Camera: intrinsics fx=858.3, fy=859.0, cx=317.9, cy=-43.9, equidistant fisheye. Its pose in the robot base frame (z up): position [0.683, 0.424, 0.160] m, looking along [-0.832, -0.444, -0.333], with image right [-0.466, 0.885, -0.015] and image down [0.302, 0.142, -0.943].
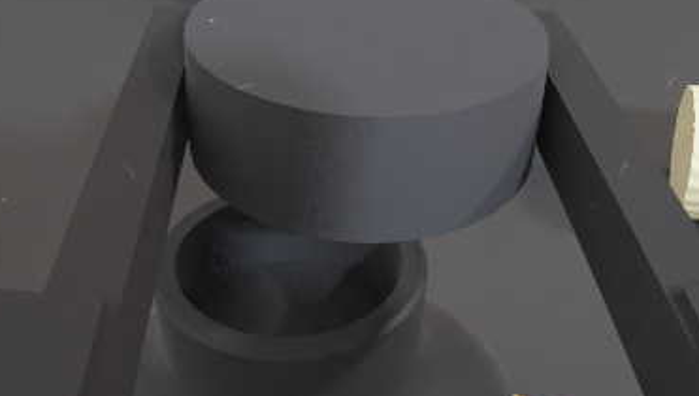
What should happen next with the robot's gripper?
Tilt the held cap's top 2.2° to the left, pivoting on its lower end. Move the held cap 11.3 mm to the left. Then push it straight on.

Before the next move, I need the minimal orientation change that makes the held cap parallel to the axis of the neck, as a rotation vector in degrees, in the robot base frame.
[2, 1, 0]

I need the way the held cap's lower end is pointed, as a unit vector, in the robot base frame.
[0.02, -0.03, -1.00]

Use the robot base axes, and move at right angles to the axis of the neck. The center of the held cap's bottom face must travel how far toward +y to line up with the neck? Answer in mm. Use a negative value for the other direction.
-10.1

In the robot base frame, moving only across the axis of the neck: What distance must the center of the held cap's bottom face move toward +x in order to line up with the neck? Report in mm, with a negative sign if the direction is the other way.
5.2

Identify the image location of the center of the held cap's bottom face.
[361, 138]

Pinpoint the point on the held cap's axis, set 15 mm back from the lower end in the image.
[366, 44]

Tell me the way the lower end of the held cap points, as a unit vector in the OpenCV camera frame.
[-0.02, 0.94, 0.33]

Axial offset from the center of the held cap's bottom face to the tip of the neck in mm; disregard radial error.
22.4 mm

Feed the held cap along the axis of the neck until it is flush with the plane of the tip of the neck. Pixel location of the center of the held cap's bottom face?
[360, 257]

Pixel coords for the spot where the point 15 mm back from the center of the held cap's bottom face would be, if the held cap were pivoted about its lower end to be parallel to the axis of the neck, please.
[362, 44]
